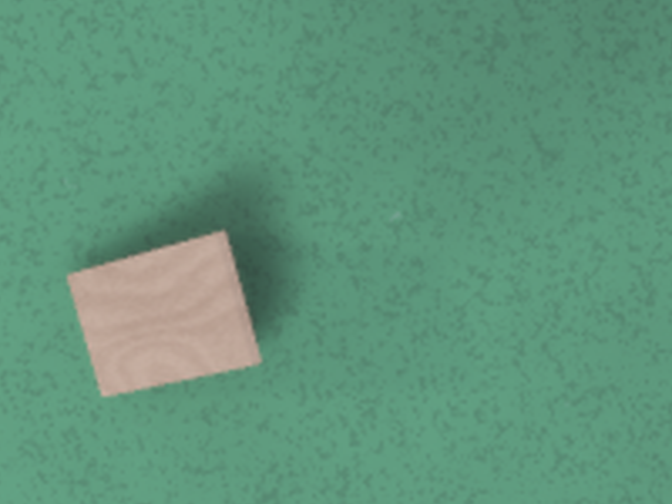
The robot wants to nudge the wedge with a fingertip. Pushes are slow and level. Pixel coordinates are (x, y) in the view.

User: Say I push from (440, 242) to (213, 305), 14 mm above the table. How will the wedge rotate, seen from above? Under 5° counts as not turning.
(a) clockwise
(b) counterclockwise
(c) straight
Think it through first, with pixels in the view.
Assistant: In the view, it goes mostly left.
The center of mass is at (181, 310).
The push's line passes through the center of mass.
Pushing left, through the center of mass, slides it with almost no turn.
Answer: c
